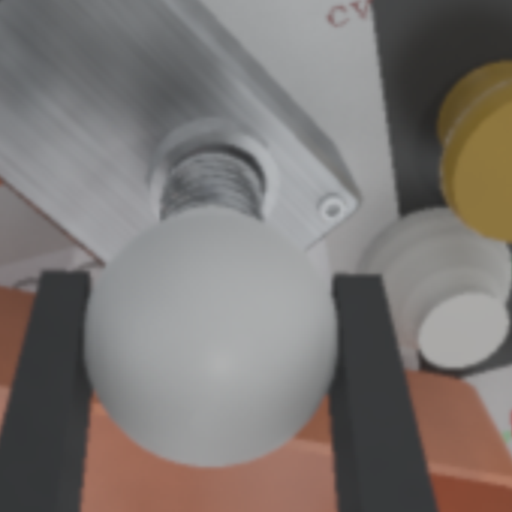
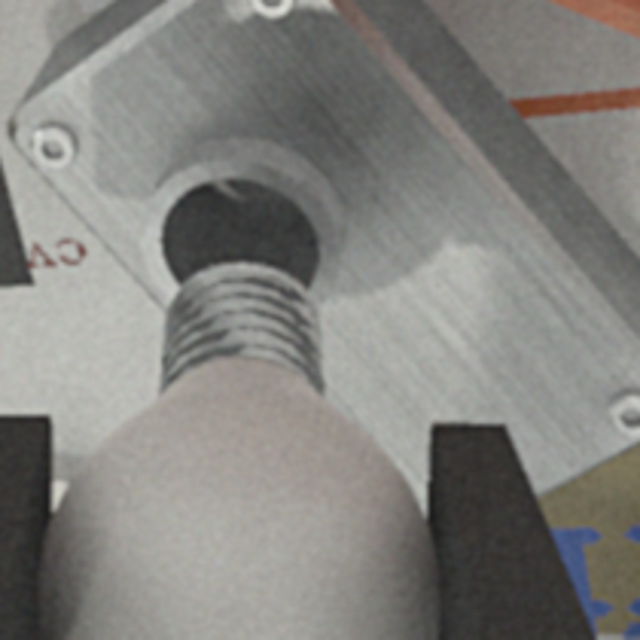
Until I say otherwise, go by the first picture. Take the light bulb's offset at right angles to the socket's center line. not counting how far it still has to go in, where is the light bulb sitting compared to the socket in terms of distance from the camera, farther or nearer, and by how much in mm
nearer, 4.1 mm
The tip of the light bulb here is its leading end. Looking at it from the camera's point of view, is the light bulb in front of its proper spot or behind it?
front
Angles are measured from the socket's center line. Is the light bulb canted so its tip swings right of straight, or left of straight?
Right
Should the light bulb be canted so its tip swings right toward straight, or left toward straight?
Left
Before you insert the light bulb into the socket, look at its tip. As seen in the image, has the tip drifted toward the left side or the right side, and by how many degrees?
The right side, 9 degrees
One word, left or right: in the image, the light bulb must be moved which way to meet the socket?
right
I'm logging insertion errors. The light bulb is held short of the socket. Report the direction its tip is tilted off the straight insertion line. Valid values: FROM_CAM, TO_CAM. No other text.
FROM_CAM
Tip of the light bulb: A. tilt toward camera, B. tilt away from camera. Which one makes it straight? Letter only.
A
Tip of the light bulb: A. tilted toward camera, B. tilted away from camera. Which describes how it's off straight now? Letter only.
B
